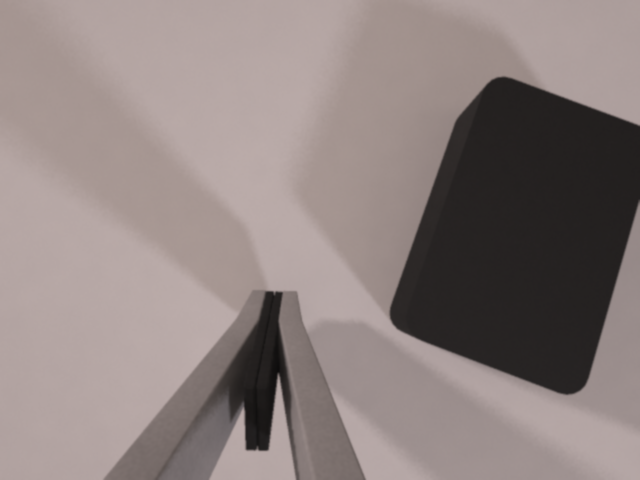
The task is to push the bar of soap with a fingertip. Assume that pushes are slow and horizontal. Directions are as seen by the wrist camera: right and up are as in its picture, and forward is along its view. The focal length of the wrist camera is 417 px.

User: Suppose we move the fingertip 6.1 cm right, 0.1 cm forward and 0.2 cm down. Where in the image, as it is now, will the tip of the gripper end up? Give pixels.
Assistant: (474, 321)

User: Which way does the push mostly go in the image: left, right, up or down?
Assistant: right

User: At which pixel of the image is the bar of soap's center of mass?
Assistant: (513, 234)

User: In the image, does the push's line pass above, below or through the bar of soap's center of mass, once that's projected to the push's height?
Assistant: Below it

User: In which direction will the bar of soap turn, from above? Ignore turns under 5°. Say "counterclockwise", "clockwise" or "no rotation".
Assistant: counterclockwise
